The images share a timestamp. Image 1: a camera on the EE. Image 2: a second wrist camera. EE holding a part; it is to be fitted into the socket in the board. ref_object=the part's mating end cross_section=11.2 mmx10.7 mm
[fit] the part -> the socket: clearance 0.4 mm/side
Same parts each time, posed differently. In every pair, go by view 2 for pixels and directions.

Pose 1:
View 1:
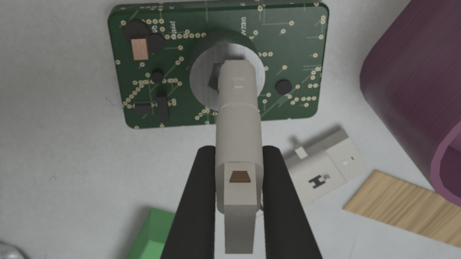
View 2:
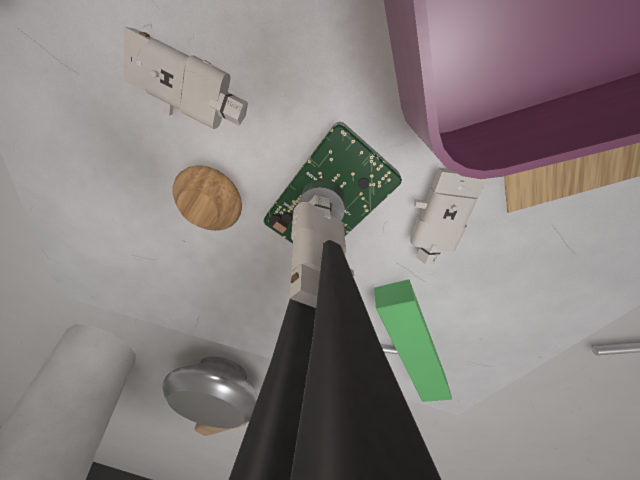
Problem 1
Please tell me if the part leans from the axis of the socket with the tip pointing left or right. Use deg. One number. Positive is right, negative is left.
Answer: -10
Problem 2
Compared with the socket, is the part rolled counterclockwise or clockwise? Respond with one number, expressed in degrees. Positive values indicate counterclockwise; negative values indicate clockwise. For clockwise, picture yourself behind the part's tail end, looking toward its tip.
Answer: 0
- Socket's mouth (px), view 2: [320, 209]
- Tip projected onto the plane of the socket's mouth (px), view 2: [319, 202]
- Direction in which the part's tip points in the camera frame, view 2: [0.00, -0.73, 0.68]

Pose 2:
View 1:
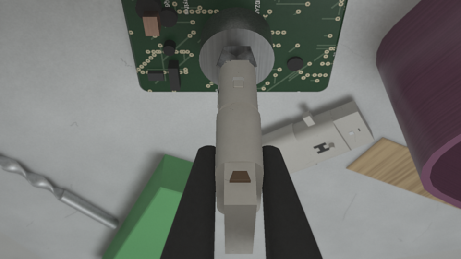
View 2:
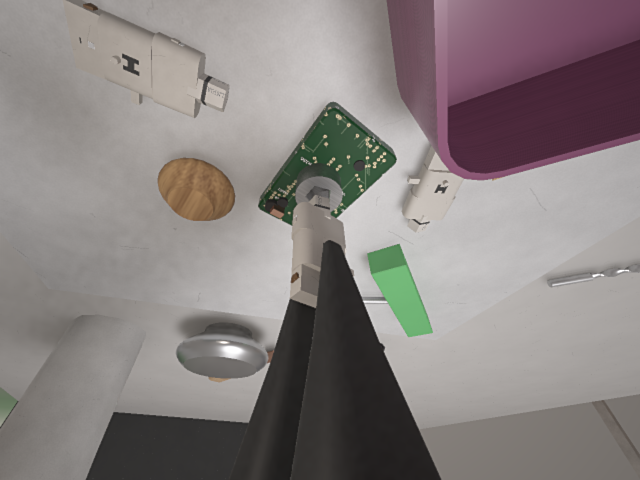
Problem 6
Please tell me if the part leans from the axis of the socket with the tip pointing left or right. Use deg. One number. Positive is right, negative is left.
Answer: 0
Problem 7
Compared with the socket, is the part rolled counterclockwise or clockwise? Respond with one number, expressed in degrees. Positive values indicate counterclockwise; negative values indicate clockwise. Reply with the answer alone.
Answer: 0
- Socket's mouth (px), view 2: [318, 196]
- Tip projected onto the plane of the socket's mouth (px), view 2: [318, 196]
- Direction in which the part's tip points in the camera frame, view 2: [0.00, -0.73, 0.68]

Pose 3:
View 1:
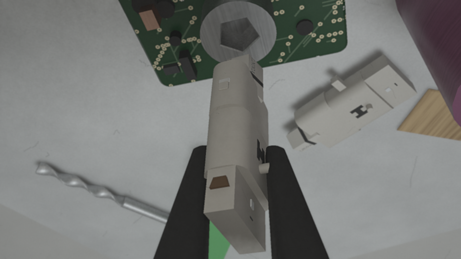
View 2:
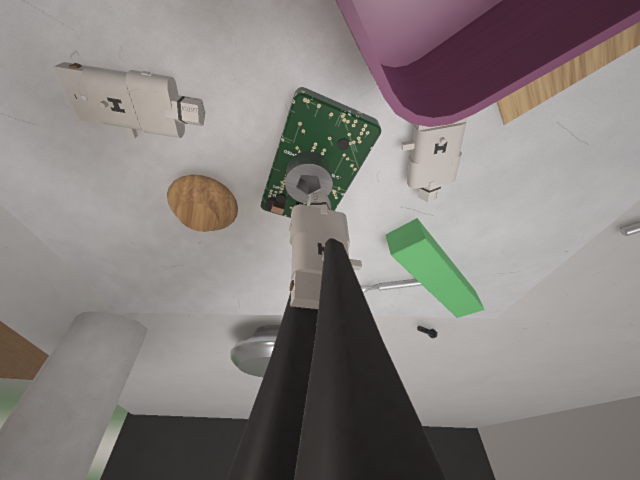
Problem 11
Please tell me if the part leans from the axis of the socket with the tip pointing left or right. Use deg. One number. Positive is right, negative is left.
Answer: -1
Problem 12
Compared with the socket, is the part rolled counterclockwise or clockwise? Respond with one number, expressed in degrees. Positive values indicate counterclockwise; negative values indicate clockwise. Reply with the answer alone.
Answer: 6
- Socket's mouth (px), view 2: [308, 184]
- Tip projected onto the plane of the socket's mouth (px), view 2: [318, 187]
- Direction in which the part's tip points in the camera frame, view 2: [-0.01, -0.78, 0.63]

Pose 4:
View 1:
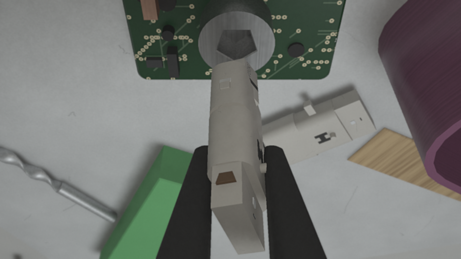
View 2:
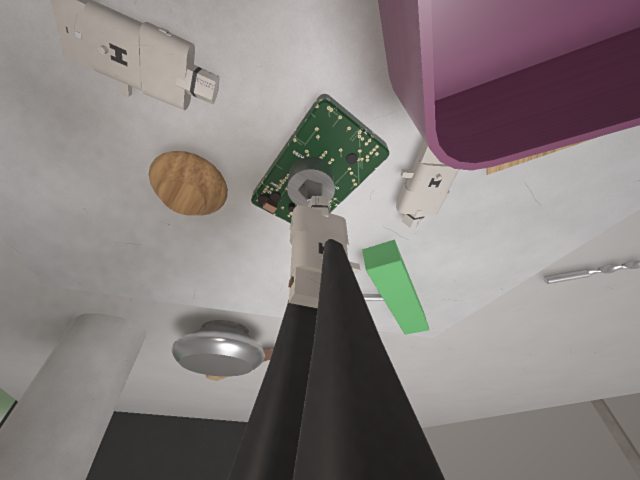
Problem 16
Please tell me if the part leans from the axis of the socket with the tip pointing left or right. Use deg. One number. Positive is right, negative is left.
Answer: 0
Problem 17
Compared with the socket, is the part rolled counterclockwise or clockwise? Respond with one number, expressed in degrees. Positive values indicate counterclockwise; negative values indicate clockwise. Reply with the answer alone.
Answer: 16
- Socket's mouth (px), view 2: [311, 190]
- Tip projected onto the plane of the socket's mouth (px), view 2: [318, 194]
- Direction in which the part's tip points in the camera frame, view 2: [0.00, -0.73, 0.68]

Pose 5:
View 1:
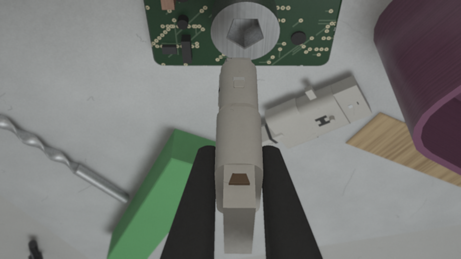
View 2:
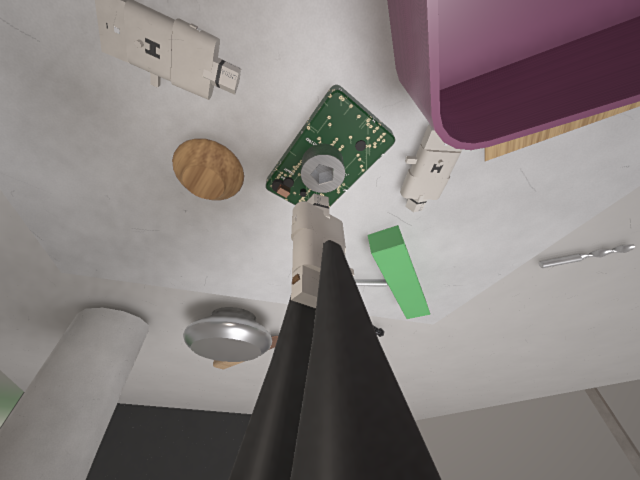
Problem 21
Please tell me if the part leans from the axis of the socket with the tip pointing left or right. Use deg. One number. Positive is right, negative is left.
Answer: -1
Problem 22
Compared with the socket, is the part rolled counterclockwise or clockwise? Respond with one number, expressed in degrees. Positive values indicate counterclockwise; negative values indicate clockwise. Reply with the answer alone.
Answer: 0
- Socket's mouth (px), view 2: [323, 174]
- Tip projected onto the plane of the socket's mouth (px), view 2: [317, 176]
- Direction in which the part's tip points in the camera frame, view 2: [-0.02, -0.75, 0.66]
